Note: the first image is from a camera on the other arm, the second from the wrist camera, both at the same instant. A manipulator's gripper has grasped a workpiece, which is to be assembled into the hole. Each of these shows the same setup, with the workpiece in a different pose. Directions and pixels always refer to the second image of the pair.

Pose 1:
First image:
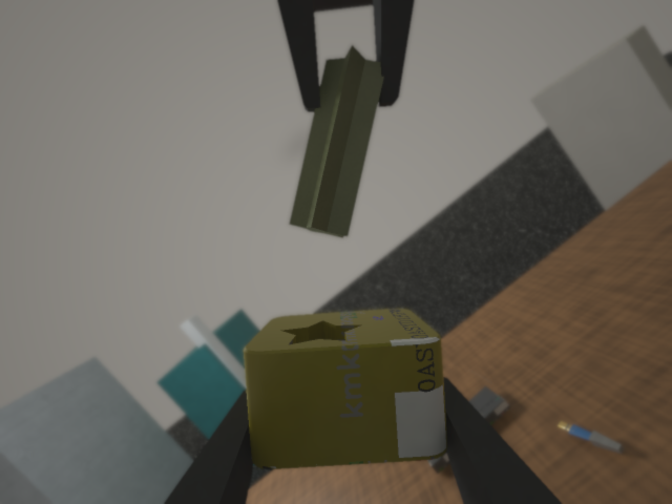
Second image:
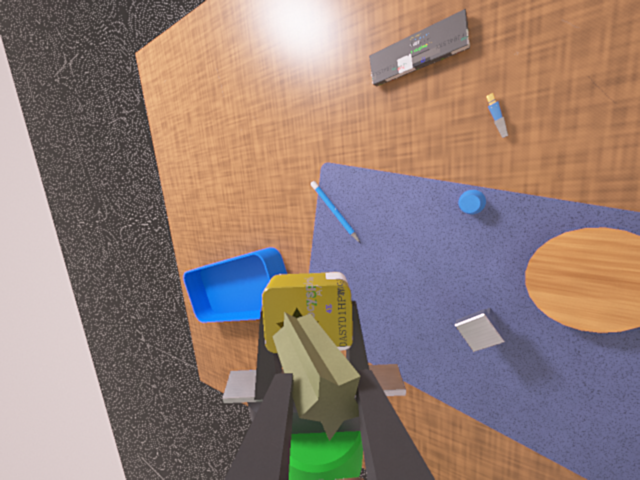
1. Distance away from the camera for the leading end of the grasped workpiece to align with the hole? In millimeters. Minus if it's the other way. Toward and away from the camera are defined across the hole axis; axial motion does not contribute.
11.7
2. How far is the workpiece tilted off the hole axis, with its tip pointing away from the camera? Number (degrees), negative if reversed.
5

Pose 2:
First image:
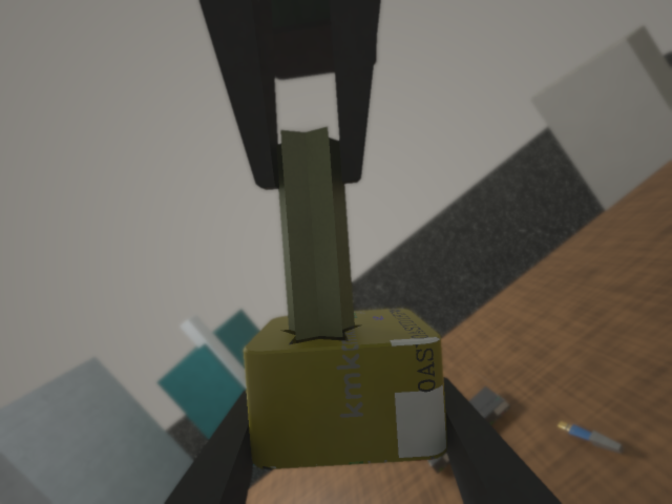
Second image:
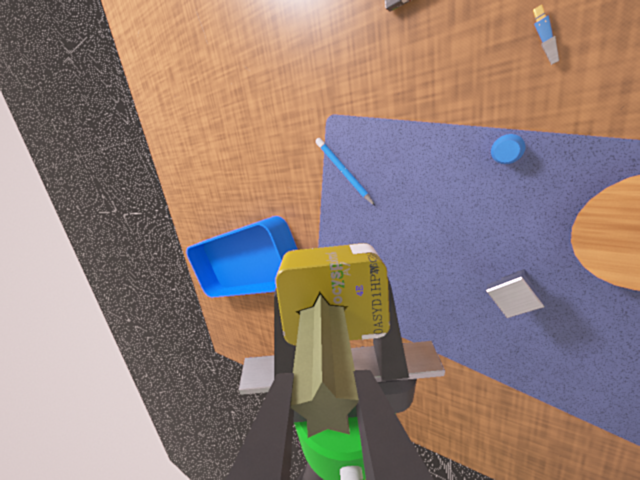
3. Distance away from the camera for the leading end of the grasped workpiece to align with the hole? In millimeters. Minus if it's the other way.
0.7
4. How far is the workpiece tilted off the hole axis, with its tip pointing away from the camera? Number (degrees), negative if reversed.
0
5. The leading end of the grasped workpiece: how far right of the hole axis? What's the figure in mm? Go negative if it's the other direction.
0.1
